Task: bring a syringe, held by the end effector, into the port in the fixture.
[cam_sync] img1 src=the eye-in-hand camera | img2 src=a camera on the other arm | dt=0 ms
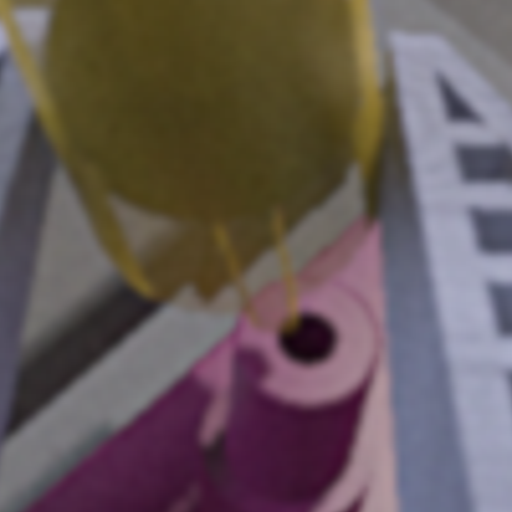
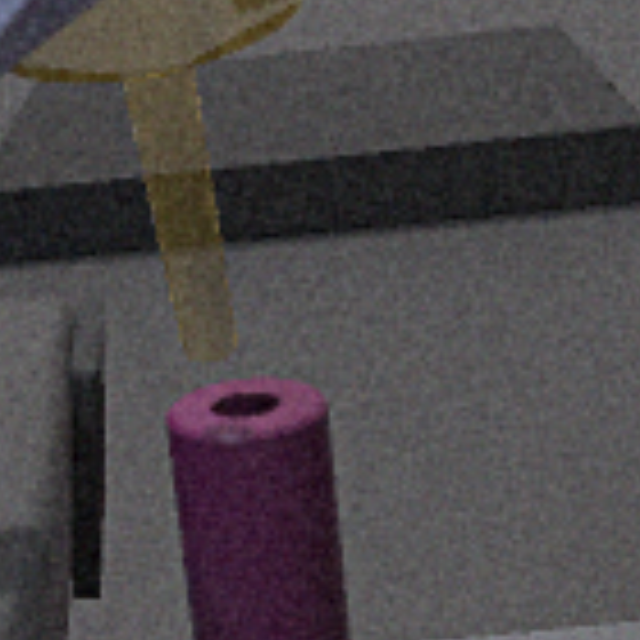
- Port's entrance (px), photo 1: [307, 338]
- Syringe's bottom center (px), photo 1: [273, 311]
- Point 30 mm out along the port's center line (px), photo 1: [340, 146]
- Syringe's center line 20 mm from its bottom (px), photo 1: [242, 201]
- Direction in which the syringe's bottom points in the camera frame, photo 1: [0.11, 0.59, 0.80]
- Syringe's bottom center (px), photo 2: [211, 348]
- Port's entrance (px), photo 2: [245, 404]
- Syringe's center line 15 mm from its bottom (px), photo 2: [173, 154]
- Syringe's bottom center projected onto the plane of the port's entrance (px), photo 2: [219, 419]
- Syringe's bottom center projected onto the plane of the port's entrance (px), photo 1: [269, 340]
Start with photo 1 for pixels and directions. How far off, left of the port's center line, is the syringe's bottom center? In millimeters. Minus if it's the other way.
+3.0
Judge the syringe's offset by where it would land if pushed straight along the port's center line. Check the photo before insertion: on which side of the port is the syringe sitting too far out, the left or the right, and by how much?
The left, 3.0 mm
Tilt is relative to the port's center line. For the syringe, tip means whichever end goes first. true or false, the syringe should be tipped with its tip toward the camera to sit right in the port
true
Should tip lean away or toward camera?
toward
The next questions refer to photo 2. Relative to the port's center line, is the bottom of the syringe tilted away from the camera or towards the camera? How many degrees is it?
9 degrees away
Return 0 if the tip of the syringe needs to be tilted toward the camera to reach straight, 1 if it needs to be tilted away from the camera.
0
